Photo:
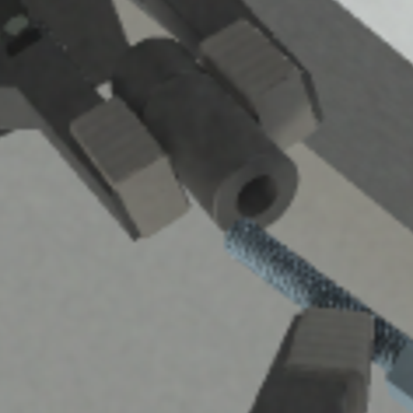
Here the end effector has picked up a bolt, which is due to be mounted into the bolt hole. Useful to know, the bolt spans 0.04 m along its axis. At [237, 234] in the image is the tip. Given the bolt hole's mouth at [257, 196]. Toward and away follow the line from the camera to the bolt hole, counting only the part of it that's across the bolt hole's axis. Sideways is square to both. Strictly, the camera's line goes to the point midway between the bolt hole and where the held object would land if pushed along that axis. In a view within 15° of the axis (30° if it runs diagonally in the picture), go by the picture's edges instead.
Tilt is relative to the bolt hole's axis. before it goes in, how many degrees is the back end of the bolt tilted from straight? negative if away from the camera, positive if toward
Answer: -8.1°
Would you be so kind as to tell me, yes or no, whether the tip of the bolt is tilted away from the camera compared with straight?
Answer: No
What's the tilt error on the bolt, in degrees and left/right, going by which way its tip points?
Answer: 10.3° left
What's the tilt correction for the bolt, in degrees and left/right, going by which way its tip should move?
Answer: 10.3° right
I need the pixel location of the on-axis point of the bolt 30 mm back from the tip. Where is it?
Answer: [387, 346]
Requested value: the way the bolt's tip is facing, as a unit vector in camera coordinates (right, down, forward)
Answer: [-0.77, -0.49, 0.42]
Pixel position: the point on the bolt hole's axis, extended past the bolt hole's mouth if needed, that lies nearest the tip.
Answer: [274, 215]
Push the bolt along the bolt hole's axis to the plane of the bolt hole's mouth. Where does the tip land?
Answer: [220, 215]
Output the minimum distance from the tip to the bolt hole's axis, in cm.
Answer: 0.65 cm
